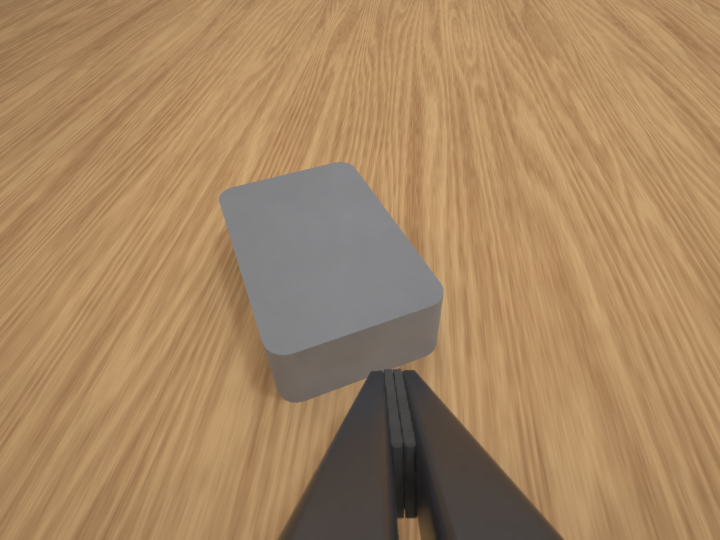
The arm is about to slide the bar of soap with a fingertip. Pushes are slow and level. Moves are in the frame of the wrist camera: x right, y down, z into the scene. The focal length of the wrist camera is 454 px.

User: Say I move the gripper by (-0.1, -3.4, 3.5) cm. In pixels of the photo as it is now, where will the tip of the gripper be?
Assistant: (384, 273)

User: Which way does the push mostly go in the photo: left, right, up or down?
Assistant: up

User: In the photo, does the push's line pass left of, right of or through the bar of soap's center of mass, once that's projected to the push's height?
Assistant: Right of it

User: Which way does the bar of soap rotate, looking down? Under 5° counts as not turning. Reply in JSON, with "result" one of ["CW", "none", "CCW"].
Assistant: {"result": "CCW"}
